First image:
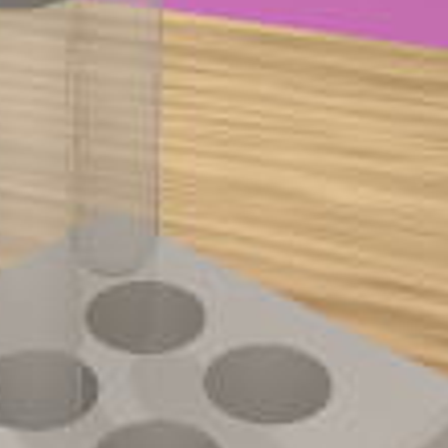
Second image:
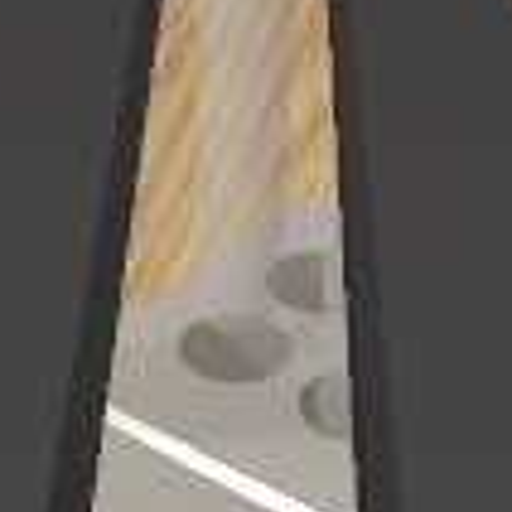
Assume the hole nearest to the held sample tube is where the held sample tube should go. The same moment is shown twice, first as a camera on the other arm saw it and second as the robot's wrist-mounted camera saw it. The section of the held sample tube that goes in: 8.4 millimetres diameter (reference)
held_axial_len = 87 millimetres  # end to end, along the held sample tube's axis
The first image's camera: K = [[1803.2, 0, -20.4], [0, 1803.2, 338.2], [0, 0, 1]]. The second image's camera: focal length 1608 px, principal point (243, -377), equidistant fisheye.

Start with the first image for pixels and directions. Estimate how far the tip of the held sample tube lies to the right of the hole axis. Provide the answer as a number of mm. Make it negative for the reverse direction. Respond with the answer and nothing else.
-3.1
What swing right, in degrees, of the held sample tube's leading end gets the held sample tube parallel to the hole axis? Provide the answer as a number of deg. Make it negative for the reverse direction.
0
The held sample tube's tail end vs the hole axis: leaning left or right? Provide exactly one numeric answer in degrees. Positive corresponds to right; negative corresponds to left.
0
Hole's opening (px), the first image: (145, 316)
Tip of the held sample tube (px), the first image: (113, 267)
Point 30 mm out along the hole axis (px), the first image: (147, 41)
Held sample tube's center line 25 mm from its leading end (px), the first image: (112, 34)
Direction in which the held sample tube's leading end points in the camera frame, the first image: [0.05, 0.79, 0.61]
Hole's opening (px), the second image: (235, 347)
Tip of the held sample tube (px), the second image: (234, 324)
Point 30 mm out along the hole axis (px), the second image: (244, 101)
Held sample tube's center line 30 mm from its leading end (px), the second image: (243, 66)
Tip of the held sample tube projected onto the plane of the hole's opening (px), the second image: (232, 365)
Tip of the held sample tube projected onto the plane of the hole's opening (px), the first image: (113, 313)
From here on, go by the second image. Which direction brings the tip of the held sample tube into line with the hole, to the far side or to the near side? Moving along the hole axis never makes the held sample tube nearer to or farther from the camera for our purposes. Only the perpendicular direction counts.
Far side
